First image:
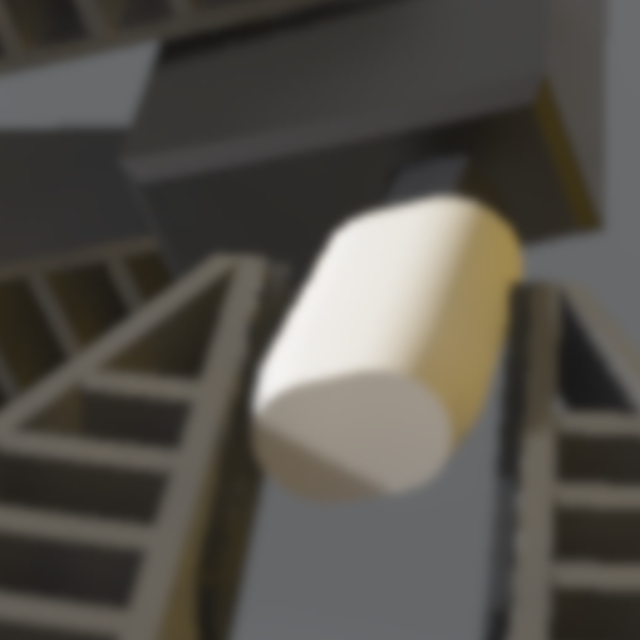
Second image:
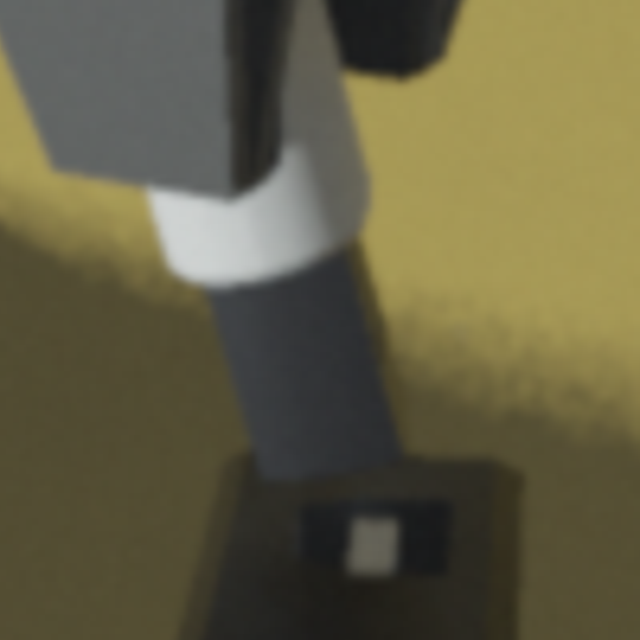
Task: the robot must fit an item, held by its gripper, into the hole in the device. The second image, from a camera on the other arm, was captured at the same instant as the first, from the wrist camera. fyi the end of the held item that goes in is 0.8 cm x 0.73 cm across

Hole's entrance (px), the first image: x=439, y=200
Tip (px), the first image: x=449, y=206
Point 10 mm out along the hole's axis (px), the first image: x=429, y=279
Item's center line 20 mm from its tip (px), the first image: x=404, y=313
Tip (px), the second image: x=335, y=445
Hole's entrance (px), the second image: x=372, y=534
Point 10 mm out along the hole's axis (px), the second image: x=376, y=352
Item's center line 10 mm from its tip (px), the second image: x=284, y=266
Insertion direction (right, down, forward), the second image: [-0.03, 0.99, 0.17]
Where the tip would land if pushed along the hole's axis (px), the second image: x=334, y=516
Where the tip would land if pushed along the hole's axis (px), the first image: x=453, y=176
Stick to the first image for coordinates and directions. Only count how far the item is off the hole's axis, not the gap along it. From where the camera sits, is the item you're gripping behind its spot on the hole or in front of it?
In front
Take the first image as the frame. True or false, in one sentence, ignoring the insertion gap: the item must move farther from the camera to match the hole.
True, it must move farther from the camera.
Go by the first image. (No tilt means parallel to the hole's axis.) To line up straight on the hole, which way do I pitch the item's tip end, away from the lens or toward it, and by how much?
Toward the lens, 14°
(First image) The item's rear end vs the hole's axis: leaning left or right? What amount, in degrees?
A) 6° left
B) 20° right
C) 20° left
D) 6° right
A
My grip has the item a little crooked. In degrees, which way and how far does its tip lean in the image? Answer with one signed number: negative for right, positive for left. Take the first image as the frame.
-6°
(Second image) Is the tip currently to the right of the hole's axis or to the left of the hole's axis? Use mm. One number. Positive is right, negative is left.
-1.9
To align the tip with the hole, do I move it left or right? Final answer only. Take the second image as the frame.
Right
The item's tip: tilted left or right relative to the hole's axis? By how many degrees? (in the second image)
15° right
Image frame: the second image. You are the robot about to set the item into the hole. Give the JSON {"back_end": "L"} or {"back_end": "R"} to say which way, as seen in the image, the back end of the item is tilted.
{"back_end": "L"}
